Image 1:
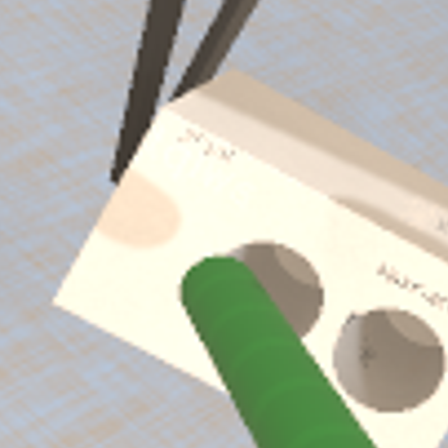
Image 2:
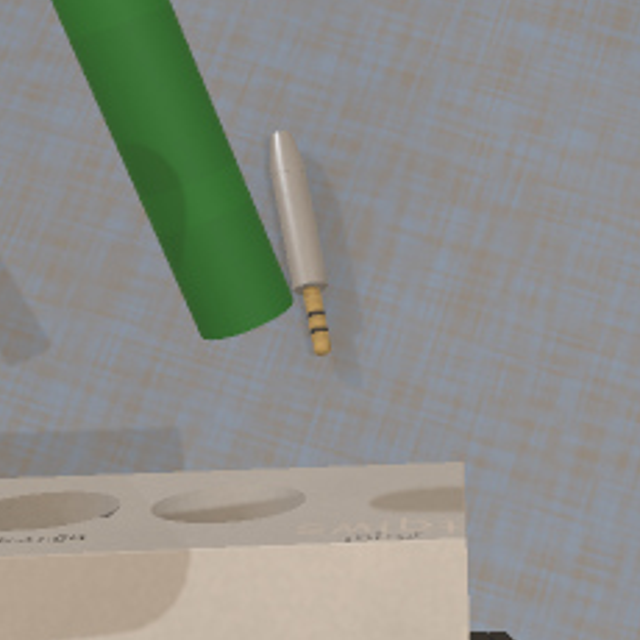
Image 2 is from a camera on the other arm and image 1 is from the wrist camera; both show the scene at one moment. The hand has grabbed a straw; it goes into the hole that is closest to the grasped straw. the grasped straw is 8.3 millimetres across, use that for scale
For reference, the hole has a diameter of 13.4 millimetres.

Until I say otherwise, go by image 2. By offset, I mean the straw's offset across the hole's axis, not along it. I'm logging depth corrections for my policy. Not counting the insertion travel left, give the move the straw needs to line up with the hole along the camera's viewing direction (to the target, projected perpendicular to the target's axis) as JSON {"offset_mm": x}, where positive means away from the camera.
{"offset_mm": 4.3}
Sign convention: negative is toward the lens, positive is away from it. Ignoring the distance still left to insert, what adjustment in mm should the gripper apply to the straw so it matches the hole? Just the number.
4.3
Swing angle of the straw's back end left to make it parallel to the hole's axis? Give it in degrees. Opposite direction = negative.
-19.4
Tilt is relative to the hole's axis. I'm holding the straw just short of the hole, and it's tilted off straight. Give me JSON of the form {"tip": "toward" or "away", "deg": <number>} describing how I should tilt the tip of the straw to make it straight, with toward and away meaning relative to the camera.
{"tip": "toward", "deg": 9.9}
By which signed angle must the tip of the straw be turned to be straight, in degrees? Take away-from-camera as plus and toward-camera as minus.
-9.9°
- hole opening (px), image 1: (266, 295)
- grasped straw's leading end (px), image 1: (219, 291)
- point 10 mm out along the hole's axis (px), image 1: (243, 316)
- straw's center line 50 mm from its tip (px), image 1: (285, 399)
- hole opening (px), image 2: (229, 503)
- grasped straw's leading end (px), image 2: (247, 317)
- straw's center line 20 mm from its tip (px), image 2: (150, 91)
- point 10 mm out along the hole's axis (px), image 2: (224, 391)
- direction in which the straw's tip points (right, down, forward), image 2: [0.31, 0.89, 0.34]
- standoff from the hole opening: 16.9 mm
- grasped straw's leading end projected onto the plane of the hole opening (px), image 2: (257, 512)
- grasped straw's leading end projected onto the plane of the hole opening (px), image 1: (258, 256)
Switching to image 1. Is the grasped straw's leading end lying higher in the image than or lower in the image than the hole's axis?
higher
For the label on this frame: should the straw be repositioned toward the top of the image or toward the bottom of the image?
Bottom
